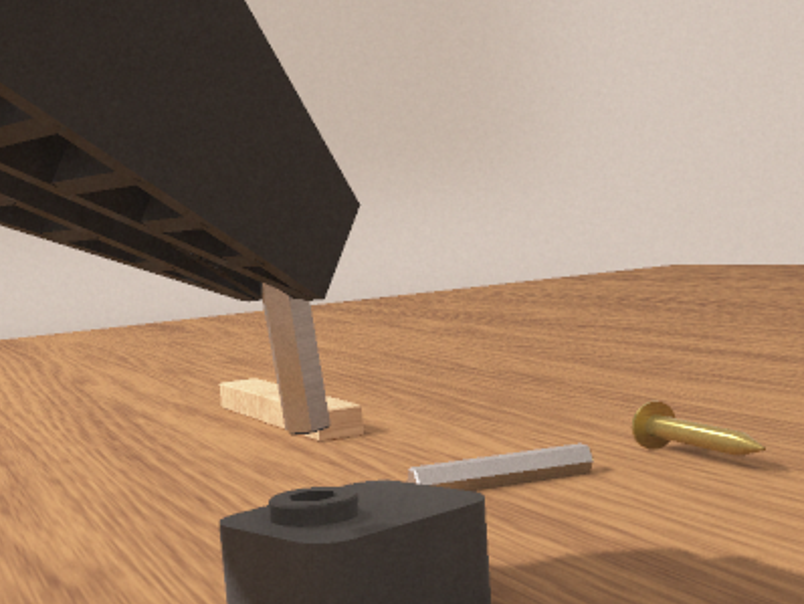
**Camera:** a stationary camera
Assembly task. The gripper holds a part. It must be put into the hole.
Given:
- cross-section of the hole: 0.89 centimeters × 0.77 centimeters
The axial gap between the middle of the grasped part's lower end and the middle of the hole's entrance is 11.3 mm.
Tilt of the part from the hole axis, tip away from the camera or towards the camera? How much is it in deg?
Away, 3°

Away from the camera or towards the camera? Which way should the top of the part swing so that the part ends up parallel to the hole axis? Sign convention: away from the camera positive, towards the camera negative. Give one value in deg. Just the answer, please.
3

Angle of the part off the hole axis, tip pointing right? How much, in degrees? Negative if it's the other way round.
5

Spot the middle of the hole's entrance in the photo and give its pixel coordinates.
(313, 495)

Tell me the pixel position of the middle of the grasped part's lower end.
(308, 429)

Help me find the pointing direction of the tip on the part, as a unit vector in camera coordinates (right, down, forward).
[0.17, 0.96, 0.23]

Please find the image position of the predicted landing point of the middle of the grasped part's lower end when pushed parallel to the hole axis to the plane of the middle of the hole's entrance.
(314, 495)
